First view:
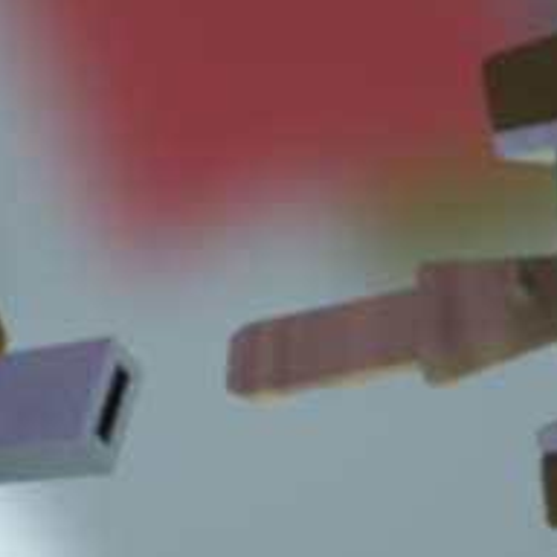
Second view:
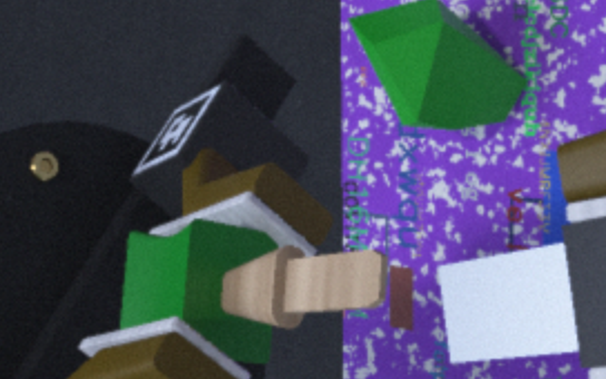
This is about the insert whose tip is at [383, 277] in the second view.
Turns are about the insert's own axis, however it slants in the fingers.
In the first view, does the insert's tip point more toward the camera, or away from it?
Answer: away
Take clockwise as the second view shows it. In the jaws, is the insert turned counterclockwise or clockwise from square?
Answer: counterclockwise
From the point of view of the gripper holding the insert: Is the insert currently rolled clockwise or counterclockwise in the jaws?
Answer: clockwise
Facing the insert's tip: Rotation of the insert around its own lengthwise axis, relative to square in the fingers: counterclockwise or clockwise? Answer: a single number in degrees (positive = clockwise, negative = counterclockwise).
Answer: -29
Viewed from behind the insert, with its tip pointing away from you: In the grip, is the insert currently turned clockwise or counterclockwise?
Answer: clockwise
